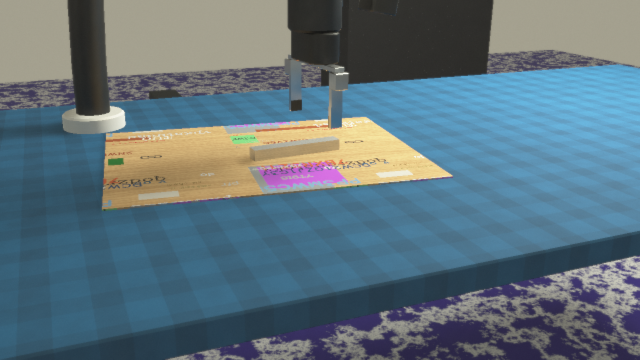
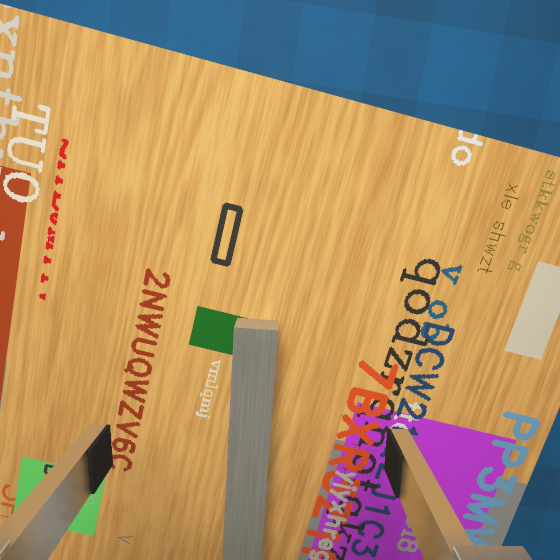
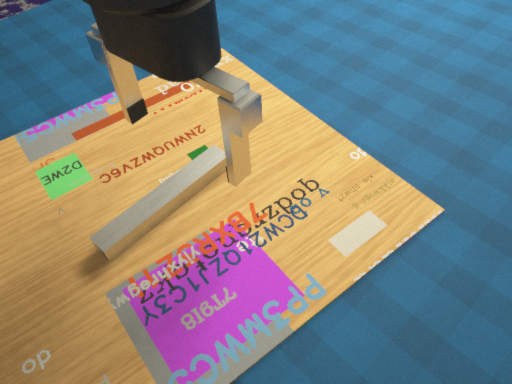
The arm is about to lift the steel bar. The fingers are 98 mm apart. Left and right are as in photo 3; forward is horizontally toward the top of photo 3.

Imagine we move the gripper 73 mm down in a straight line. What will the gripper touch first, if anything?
The table
